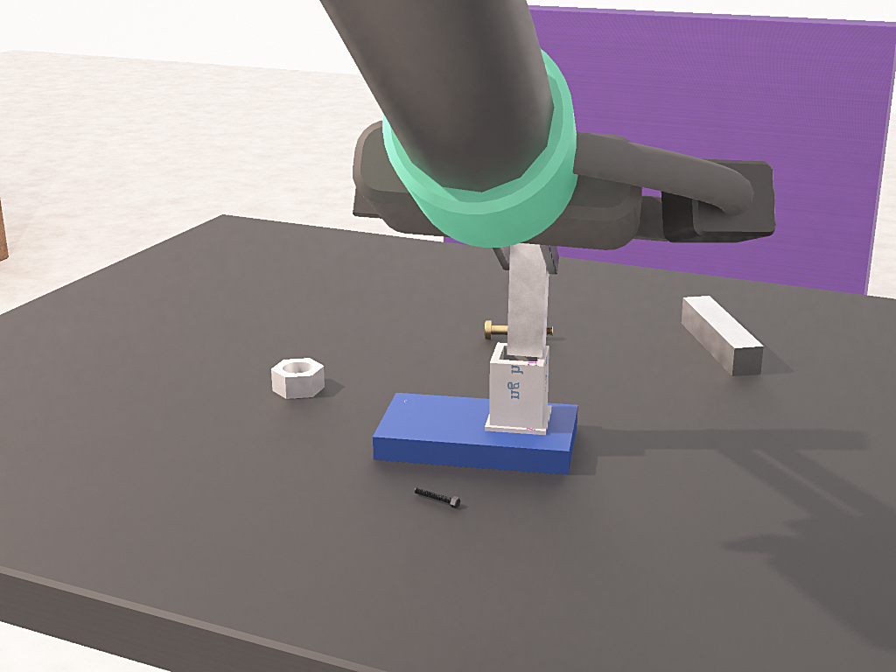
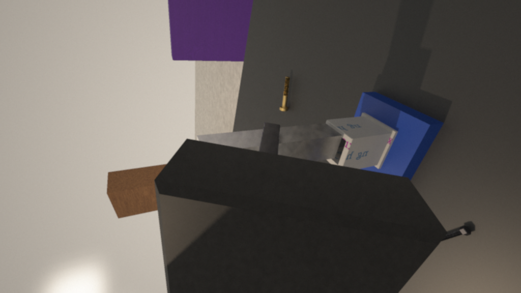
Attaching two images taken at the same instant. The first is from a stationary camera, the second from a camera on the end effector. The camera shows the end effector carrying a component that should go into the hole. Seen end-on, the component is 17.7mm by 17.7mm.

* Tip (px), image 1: (526, 349)
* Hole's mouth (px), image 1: (520, 353)
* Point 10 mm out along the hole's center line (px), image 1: (520, 335)
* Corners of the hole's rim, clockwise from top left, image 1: (503, 345), (540, 347), (536, 362), (498, 359)
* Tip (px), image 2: (330, 140)
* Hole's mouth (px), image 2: (333, 145)
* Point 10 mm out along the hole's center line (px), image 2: (321, 147)
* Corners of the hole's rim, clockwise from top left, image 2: (328, 127), (346, 141), (337, 165), (321, 150)
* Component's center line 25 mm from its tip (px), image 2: (299, 144)
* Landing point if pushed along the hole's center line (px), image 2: (331, 140)
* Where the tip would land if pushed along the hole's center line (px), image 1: (526, 352)

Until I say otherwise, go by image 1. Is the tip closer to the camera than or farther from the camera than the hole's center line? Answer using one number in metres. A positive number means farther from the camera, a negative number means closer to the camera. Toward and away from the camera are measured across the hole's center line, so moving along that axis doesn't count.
0.002
